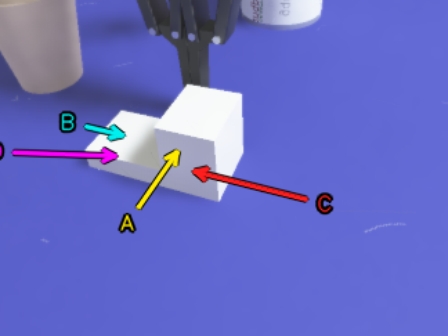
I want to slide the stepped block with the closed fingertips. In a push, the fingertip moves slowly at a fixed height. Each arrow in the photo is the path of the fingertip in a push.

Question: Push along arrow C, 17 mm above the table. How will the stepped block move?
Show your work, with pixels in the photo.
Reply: The push goes from (305, 199) to (195, 171).
In the photo, it goes mostly left.
The center of mass is at (182, 142).
The push's line passes below the center of mass.
Pushing left, below the center of mass, turns it clockwise.
Answer: It slides, and turns clockwise by about 10° (seen from above).
